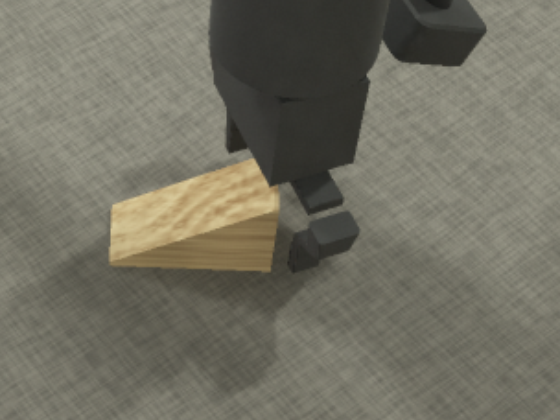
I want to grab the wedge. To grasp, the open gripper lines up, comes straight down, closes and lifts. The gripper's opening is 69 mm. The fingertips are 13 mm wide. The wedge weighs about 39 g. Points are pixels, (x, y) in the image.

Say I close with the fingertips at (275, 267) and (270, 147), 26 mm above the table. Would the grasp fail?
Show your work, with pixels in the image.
Way in: clear.
The fingers overlap it by 22 mm from their tips.
Width at the pads: 33 mm
Once gripped, the pads press on it head-on.
Weight: about 39 g
Center of mass: (215, 220), 25 mm horizontally from the middle of where it's gripped
The pads can hold that.
Answer: No.
